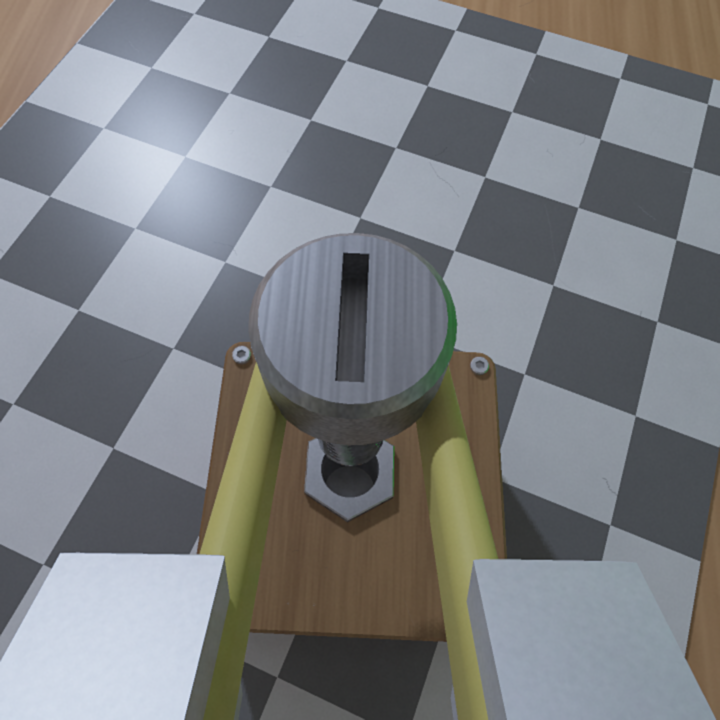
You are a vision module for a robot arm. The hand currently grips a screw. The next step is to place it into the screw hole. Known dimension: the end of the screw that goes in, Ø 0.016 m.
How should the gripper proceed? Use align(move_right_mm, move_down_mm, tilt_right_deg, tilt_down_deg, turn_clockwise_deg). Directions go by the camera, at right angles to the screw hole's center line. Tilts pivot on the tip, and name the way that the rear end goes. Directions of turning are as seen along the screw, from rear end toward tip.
align(0.0, 0.0, 0, 0, 0)
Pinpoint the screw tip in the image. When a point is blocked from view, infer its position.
(351, 433)
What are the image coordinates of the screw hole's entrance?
(350, 468)
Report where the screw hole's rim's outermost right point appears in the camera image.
(379, 468)
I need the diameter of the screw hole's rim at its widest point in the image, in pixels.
58
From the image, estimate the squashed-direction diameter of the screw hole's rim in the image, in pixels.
57
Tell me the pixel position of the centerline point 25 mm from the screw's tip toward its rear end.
(351, 397)
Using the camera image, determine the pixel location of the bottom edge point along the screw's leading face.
(351, 464)
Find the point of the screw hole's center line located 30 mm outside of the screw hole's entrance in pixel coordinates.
(350, 438)
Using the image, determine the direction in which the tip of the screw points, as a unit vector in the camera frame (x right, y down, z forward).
[-0.01, 0.41, 0.91]
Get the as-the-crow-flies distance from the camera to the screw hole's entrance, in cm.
17.4 cm
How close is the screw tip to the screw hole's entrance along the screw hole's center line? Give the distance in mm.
Hard to tell when looking along the axis: roughly 30 to 48 mm. A side view would settle it.
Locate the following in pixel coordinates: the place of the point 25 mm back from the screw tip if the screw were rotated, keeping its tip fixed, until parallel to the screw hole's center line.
(352, 397)
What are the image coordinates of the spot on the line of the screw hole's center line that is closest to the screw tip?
(351, 433)
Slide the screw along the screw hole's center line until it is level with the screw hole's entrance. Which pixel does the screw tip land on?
(350, 468)
